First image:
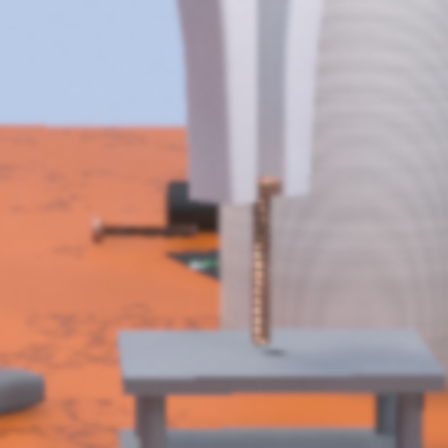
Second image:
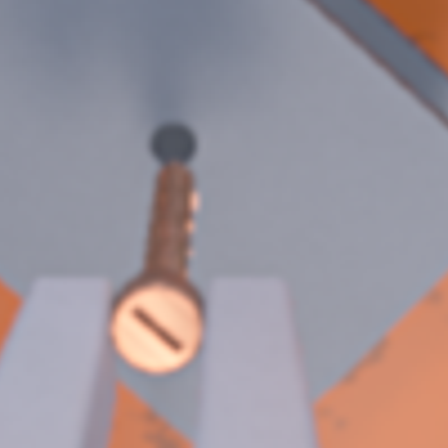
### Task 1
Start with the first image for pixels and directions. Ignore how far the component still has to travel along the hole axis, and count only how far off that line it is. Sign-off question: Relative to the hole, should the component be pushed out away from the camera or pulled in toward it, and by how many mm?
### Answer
In toward the camera, 2 mm
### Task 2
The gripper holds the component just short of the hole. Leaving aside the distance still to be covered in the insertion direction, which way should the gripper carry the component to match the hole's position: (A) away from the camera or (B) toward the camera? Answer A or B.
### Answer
B
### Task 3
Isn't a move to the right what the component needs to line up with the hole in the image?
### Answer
Yes
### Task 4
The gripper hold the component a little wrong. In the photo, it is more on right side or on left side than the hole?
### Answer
Left side
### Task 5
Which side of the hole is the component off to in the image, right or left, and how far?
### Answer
Left, 2 mm
